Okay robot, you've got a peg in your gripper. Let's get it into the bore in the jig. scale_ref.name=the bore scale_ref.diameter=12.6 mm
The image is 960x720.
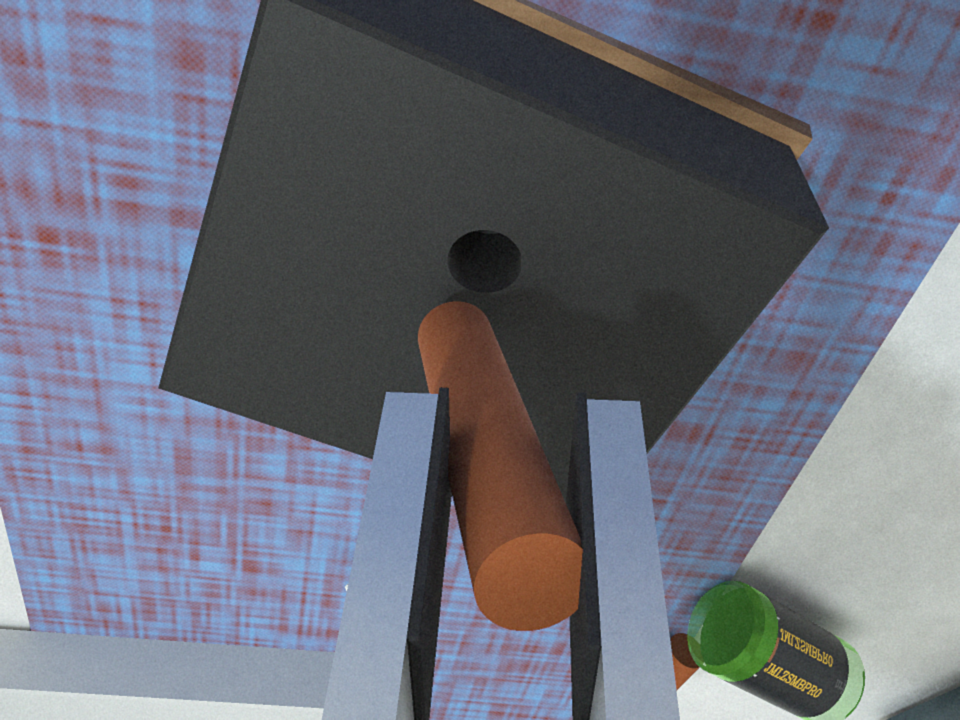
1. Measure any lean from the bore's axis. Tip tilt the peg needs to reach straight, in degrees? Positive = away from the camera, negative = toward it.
-16°
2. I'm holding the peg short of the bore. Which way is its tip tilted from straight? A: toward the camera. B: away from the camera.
B
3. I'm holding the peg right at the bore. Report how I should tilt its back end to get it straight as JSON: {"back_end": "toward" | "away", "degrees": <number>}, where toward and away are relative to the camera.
{"back_end": "away", "degrees": 16}
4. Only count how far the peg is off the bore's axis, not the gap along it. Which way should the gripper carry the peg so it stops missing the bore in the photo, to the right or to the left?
It should carry it to the right.
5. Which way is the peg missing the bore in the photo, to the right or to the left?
It's missing it to the left.
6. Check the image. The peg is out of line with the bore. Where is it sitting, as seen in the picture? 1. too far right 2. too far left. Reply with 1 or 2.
2
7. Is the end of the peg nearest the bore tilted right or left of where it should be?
left
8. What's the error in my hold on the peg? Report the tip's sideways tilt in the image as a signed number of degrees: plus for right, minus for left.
-10°
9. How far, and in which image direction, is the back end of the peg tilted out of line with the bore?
10° to the right
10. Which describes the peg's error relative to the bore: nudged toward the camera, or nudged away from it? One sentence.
It's nudged away from the camera.
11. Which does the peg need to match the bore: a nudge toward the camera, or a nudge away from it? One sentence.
It needs a nudge toward the camera.
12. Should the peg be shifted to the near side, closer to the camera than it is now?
Yes
